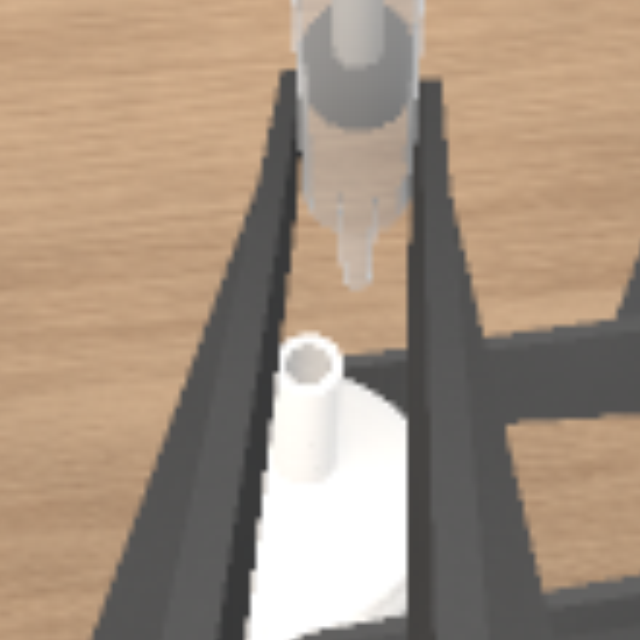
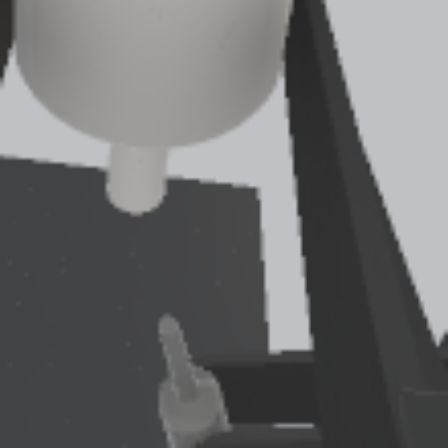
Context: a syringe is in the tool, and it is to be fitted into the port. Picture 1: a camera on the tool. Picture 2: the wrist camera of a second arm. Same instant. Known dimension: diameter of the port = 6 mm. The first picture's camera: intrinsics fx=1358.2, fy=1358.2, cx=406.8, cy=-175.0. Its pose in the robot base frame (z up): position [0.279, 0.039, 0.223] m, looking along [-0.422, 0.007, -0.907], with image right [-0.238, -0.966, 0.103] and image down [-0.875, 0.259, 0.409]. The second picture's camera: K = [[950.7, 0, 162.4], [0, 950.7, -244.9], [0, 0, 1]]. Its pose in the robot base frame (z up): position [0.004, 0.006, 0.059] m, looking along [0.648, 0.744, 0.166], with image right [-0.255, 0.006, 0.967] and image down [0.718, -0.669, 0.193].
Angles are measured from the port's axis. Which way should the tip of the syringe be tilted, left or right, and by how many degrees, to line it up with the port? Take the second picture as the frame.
Right, 13 degrees
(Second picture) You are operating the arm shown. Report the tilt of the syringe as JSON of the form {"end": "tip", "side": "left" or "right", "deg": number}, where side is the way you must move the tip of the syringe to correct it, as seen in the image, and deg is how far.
{"end": "tip", "side": "right", "deg": 13}
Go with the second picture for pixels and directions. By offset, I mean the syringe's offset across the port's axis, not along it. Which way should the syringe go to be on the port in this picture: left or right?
left
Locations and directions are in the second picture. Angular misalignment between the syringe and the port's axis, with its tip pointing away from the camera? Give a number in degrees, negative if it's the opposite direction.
-5
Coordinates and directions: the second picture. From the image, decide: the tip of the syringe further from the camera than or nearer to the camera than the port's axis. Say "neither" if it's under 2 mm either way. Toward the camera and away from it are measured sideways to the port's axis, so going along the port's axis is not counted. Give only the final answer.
Nearer
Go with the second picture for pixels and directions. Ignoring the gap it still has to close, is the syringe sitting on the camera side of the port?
Yes
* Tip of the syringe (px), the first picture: [356, 277]
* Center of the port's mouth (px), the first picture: [308, 364]
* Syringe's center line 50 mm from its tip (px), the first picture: [358, 37]
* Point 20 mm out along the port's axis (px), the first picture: [312, 264]
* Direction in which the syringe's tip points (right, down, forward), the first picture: [-0.03, 0.67, 0.75]
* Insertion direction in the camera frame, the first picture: [-0.06, 0.83, 0.56]
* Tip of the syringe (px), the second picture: [168, 326]
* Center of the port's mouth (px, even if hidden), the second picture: [135, 188]
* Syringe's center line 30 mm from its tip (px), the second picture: [195, 421]
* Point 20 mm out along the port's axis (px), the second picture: [127, 274]
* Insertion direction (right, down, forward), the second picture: [0.07, -0.90, -0.43]
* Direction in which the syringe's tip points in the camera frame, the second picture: [-0.17, -0.86, -0.49]
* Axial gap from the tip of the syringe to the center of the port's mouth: 26 mm
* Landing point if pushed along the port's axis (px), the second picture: [181, 214]
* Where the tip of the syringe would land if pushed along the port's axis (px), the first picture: [347, 410]
